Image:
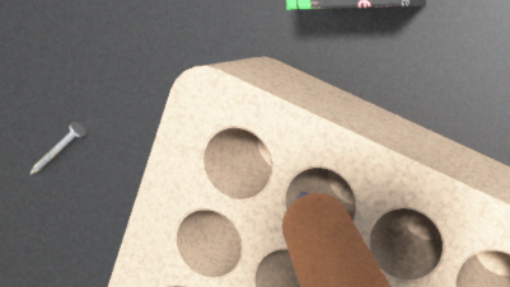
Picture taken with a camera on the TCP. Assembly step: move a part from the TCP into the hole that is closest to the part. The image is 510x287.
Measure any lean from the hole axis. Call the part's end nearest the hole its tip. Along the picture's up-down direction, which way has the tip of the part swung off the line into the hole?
Upward
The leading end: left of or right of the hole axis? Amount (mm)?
2.5 mm left
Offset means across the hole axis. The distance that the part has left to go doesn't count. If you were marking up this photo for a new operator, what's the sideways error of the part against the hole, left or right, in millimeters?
Left, 2.5 mm
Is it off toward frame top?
Yes
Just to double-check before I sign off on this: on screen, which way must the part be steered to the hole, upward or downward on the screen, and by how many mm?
Downward, 4.3 mm
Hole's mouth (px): (319, 204)
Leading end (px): (301, 193)
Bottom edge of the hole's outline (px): (320, 239)
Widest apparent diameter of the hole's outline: 74 px
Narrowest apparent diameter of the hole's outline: 68 px
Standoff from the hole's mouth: 6.7 mm
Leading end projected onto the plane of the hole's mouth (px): (310, 188)
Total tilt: 29°
